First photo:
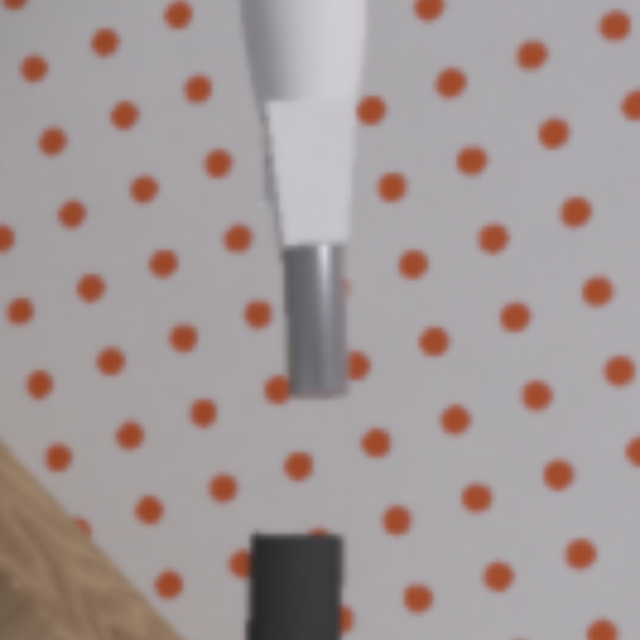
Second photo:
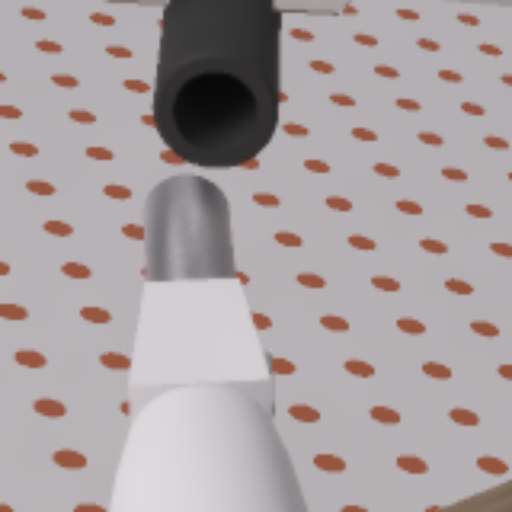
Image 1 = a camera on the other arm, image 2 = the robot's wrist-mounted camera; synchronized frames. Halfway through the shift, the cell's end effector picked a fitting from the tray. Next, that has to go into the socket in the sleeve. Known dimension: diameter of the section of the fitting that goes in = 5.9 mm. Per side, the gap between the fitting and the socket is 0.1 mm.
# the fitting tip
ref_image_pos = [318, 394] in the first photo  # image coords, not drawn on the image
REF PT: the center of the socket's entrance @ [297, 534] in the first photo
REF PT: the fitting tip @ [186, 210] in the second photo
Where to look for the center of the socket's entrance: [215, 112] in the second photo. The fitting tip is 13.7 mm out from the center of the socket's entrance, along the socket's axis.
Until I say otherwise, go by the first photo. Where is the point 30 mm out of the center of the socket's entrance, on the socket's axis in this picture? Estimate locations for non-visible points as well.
[308, 221]
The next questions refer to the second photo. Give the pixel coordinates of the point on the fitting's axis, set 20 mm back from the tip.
[197, 376]
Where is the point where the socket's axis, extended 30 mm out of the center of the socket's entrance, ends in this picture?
[202, 299]
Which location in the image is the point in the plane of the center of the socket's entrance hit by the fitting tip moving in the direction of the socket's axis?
[193, 130]
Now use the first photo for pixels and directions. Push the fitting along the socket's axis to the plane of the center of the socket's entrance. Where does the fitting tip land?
[313, 534]
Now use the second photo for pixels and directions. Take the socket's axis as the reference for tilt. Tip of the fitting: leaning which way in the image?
Left
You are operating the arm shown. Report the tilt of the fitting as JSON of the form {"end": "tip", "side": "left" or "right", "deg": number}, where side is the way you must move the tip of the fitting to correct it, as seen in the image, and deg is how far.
{"end": "tip", "side": "right", "deg": 5}
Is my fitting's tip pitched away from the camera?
No.
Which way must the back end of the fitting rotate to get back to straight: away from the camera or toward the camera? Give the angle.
Toward the camera, 6°
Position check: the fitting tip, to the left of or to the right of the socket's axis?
Left
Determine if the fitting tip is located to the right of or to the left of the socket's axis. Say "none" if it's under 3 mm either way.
none
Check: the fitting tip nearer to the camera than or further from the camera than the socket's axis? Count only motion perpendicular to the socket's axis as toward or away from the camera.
Further
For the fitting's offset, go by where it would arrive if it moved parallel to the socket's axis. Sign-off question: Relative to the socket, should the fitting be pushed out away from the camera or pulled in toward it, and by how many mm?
In toward the camera, 2 mm
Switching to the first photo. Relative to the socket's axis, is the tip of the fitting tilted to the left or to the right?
Right
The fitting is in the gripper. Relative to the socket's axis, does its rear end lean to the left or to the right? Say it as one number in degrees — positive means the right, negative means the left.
-4
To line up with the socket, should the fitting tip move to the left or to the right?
Left
